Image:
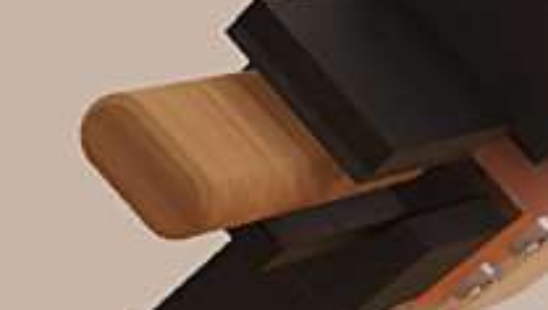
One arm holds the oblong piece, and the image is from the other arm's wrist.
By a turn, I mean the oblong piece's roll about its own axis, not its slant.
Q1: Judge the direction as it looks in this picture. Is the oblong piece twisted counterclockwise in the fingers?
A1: yes

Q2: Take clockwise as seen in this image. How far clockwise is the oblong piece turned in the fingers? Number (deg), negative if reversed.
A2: -3

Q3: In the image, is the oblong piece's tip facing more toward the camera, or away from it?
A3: toward

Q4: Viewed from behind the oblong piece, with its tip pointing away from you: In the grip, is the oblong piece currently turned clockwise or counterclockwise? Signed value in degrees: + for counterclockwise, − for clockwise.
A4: -3

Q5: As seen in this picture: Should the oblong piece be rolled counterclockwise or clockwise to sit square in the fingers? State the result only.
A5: clockwise
